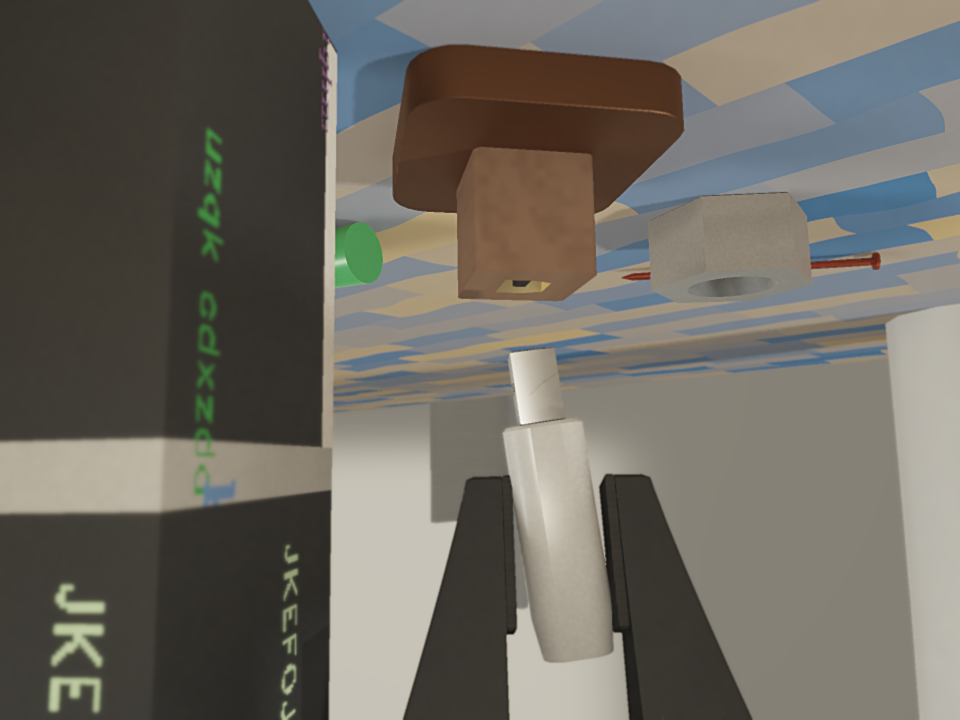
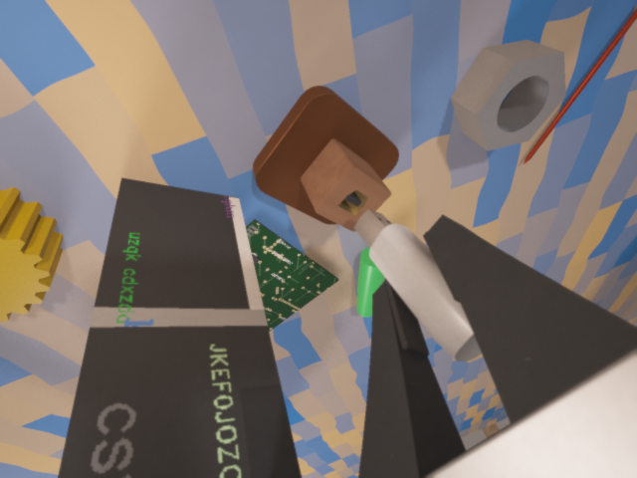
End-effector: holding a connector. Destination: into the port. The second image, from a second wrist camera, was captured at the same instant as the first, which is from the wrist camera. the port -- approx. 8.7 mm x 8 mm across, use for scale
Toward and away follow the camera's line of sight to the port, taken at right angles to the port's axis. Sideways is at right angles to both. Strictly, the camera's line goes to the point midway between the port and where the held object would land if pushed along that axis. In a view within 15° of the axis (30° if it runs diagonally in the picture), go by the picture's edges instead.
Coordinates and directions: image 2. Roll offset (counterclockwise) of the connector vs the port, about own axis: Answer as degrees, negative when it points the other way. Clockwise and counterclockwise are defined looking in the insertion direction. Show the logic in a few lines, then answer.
Across its tip, its midline runs from x=363, y=230 to x=375, y=211
Matched to the port, that would run from x=361, y=229 to x=376, y=211
So it's rolled about 10° counterclockwise
So: 10
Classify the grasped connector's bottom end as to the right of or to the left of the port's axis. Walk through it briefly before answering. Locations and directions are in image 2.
Tip at x=368, y=220, port at x=354, y=202
Gap along the axis ≈ 11.2 mm
Pushed straight in, it lands at x=355, y=200
Its miss has a component of 2.2 px right
Scale that way ≈ 3.02 px/mm
Offset = 2.2 / 3.02 = 0.7 mm
So: Right
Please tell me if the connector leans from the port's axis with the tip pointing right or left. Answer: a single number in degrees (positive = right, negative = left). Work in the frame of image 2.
-6
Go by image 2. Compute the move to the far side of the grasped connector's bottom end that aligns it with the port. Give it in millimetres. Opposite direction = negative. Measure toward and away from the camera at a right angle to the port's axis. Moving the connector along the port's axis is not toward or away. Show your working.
Image 2: tip at x=368, y=220, port at x=354, y=202
Image 1: tip at x=530, y=352, port at x=523, y=287
Let g be the gap along the axis, d the offset away from image 2's camera, and s the offset to the right in image 2
s ≈ 0.7 mm
In image 2 it looks 7.2 mm out along the axis: 0.69 g + 0.73 d = 7.2
In image 1 it looks 10.8 mm out along the axis: 0.97 g + 0.2 d + 0.13 s = 10.8
Solving: g = 11.2 mm, d = -0.7 mm
So: 0.7
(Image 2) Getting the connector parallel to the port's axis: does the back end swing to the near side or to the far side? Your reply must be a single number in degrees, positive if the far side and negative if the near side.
4
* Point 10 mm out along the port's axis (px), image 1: x=524, y=345
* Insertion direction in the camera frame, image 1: [-0.02, -0.99, 0.14]
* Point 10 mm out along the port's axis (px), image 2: x=366, y=220
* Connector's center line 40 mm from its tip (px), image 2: x=452, y=313
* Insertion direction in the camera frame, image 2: [-0.29, -0.65, 0.70]
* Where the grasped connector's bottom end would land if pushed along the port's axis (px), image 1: x=528, y=286
